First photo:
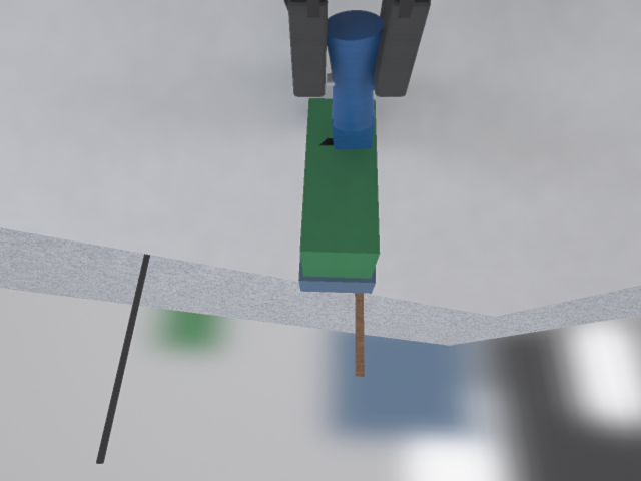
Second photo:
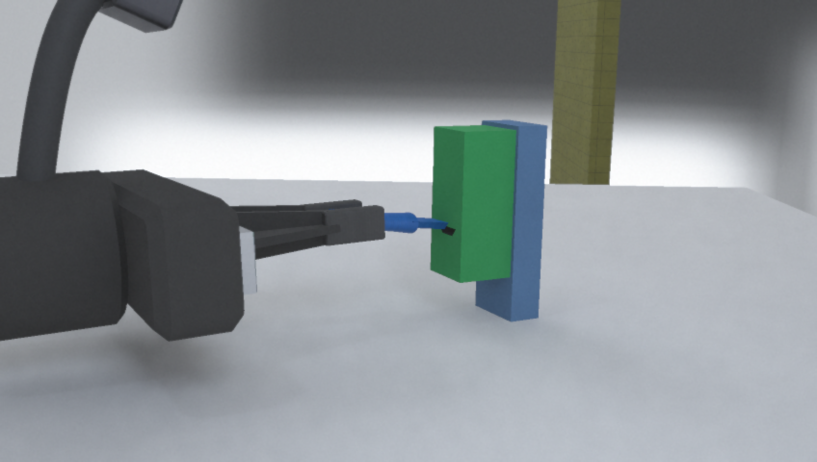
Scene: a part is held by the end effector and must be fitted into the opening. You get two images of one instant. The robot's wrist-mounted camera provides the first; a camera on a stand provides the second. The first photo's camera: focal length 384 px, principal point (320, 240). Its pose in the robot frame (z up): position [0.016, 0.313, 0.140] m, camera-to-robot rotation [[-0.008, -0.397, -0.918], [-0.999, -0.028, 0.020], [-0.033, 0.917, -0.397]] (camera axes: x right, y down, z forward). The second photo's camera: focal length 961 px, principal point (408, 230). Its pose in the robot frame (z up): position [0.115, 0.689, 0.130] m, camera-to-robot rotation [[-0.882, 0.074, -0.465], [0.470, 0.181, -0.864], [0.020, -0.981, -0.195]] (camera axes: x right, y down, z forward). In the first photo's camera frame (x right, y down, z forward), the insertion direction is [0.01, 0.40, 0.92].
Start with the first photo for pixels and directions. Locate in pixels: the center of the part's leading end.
(352, 145)
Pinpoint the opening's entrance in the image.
(338, 142)
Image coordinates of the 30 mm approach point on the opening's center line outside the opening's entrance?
(341, 83)
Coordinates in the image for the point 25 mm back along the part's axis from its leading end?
(352, 105)
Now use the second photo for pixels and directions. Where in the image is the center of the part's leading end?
(439, 224)
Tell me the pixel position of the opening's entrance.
(447, 230)
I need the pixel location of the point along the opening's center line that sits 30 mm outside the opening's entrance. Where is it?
(389, 235)
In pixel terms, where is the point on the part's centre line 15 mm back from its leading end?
(413, 223)
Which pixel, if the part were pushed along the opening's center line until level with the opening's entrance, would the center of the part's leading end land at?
(441, 223)
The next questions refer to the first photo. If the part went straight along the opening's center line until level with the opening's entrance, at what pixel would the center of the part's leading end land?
(352, 146)
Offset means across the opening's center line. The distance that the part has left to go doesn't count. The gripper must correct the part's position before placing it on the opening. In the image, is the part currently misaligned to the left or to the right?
To the right
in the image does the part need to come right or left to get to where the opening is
left
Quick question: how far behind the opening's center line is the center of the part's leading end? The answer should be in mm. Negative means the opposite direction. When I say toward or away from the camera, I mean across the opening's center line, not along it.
-1.8
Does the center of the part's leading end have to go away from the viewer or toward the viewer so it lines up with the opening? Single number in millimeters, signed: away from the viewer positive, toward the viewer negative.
1.8
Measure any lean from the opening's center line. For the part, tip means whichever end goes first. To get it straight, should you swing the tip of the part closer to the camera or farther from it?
closer
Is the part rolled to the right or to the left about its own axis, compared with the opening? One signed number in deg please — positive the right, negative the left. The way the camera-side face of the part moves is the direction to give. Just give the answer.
1
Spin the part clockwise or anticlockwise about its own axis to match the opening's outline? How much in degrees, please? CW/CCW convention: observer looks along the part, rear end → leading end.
1 deg clockwise
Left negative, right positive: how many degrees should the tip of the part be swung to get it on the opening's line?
-3°
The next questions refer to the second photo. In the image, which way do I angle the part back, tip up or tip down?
Tip up
